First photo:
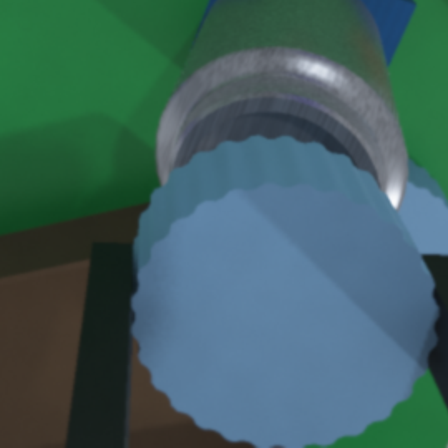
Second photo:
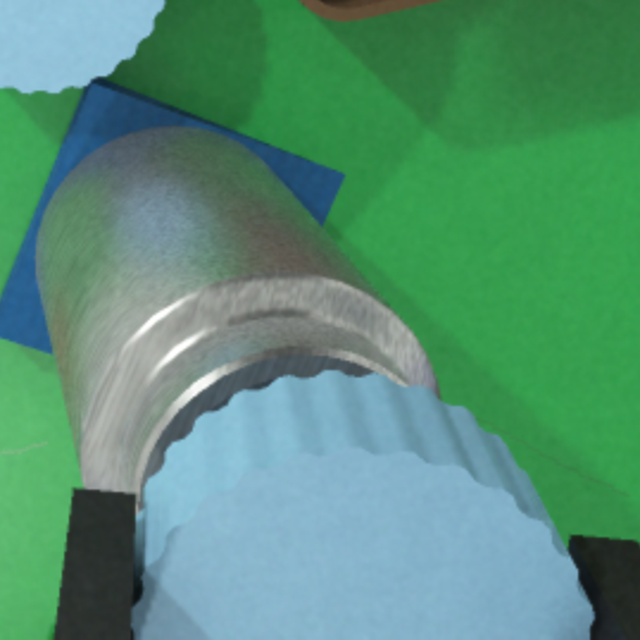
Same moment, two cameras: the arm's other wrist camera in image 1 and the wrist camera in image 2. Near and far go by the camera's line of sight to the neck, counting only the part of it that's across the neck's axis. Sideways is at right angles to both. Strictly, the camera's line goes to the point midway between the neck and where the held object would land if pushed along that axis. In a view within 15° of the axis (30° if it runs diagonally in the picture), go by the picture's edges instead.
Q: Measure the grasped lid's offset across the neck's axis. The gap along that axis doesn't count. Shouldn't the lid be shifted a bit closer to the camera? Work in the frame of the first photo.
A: Yes
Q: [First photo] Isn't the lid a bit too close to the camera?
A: No
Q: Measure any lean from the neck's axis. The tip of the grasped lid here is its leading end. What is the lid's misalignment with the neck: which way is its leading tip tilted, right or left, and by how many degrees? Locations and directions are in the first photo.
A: Left, 10.7 degrees
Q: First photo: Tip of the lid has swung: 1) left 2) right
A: 1
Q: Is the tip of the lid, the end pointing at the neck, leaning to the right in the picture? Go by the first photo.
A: No
